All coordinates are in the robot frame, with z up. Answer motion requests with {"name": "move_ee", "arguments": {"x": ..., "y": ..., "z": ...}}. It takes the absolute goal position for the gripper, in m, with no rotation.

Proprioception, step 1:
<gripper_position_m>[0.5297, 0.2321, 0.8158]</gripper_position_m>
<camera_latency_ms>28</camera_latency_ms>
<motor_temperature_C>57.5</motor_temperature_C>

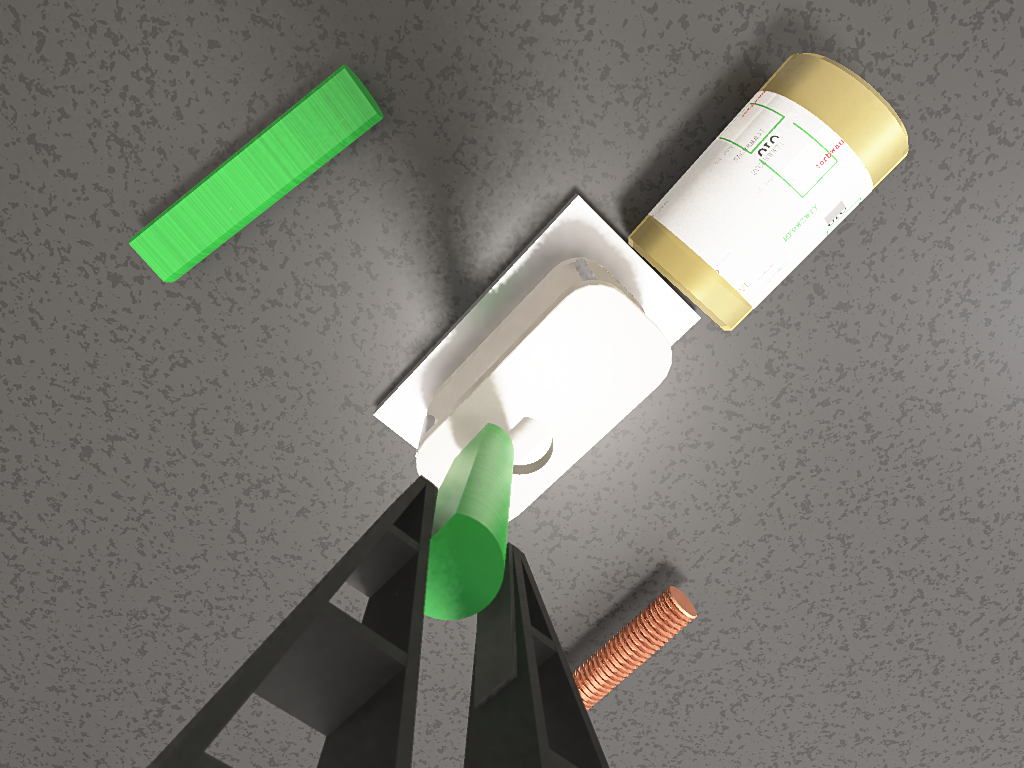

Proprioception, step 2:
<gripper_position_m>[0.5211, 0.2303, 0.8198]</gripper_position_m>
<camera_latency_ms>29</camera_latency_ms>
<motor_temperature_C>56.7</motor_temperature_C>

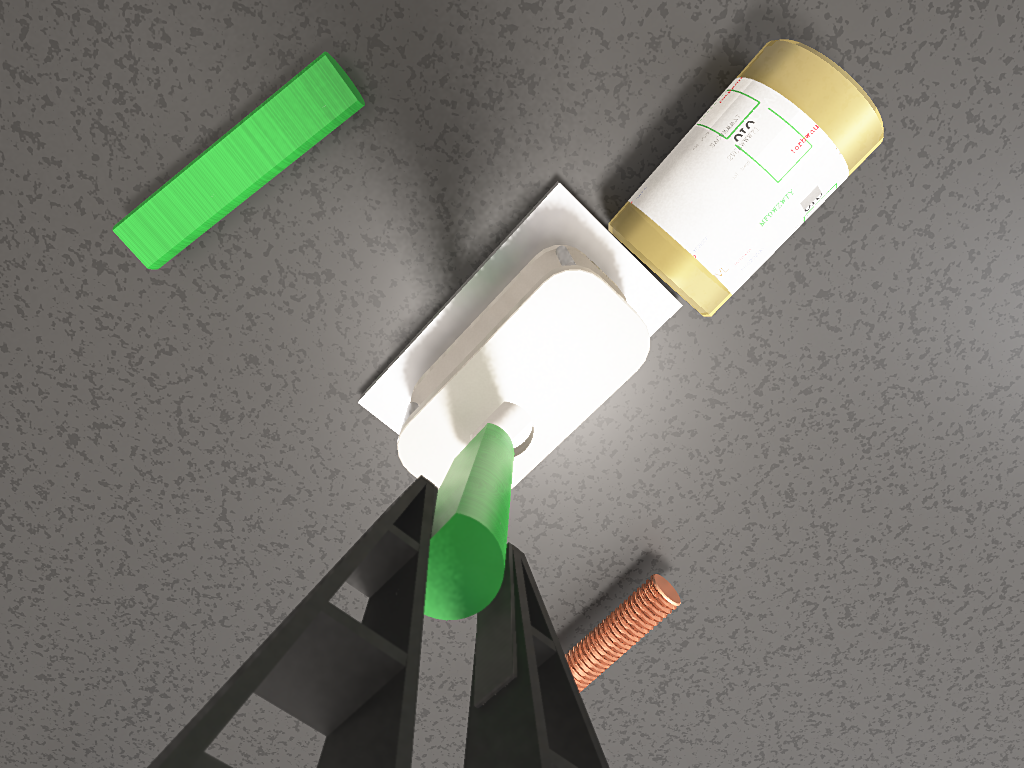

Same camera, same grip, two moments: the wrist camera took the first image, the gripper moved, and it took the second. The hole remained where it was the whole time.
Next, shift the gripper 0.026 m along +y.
{"name": "move_ee", "arguments": {"x": 0.5211, "y": 0.2563, "z": 0.8198}}
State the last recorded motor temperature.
56.7 C
